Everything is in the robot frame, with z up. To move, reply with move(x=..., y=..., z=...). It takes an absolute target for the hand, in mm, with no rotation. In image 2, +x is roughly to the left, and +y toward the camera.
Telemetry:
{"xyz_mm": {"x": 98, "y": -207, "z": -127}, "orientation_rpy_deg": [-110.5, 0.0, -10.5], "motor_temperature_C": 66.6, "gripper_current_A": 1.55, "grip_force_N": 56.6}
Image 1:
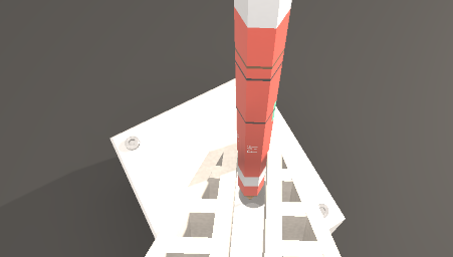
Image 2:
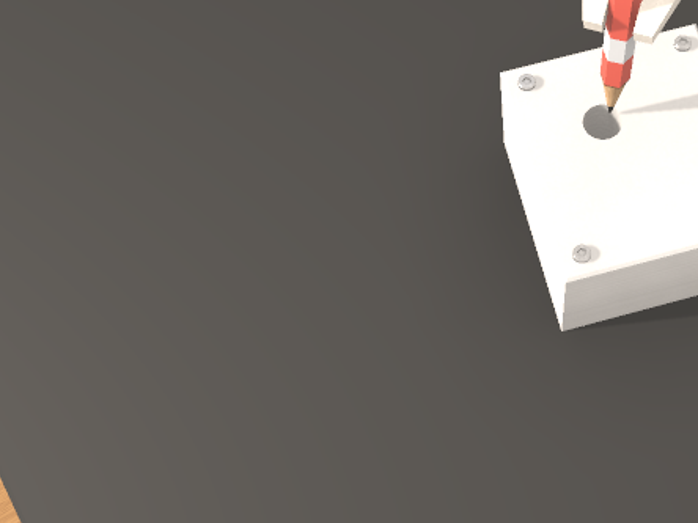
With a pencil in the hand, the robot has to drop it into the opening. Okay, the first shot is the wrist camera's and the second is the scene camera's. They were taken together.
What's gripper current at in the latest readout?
1.55 A

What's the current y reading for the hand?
-207

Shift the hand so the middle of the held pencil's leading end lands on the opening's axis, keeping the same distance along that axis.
move(x=100, y=-205, z=-127)
